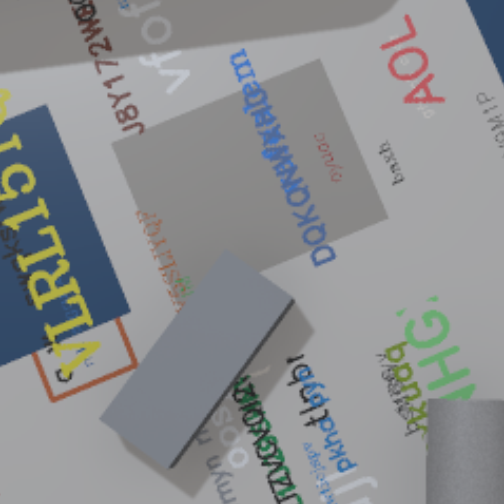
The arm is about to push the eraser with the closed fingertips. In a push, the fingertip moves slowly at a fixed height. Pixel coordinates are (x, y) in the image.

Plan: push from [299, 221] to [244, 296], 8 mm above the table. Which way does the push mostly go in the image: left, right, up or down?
down

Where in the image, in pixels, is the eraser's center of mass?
[199, 358]

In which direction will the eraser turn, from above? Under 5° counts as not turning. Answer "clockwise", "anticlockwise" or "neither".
neither
